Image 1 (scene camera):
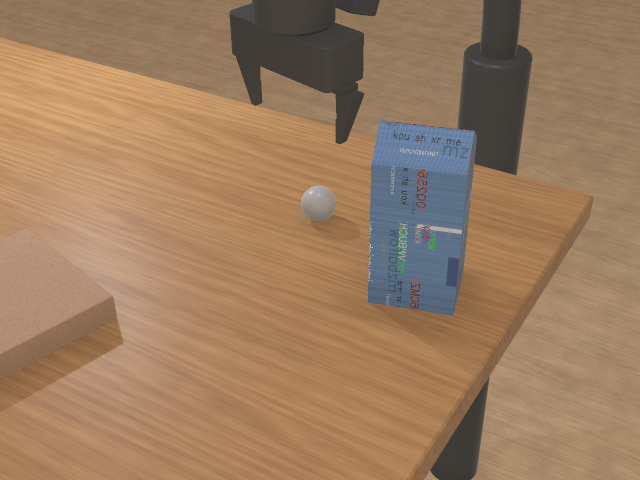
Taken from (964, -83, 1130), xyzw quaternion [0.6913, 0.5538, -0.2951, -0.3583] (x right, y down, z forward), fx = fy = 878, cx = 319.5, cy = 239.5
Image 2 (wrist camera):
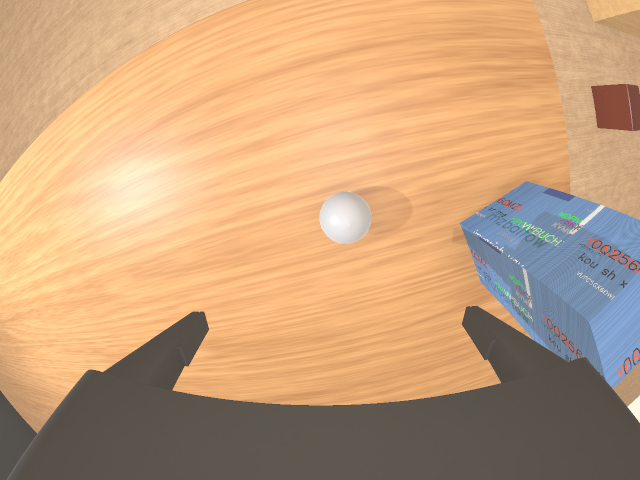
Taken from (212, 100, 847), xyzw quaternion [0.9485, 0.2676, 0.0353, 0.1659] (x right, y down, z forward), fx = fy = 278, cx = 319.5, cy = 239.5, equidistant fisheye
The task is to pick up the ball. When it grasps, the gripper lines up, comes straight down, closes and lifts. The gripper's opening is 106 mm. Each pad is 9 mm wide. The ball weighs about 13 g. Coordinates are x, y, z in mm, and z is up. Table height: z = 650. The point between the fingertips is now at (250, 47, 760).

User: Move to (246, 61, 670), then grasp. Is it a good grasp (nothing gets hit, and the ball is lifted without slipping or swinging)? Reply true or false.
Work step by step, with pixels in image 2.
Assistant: Open fingertips: (259, 225) and (415, 222)
Their height above the table: 20 mm
Way in: clear.
The fingers overlap it by 15 mm from their tips.
Width at the pads: 34 mm
Once gripped, the pads press on it about 10° from head-on.
Weight: about 13 g
Center of mass: (345, 217), 3 mm horizontally from the middle of where it's gripped
The pads can hold that.
Answer: true
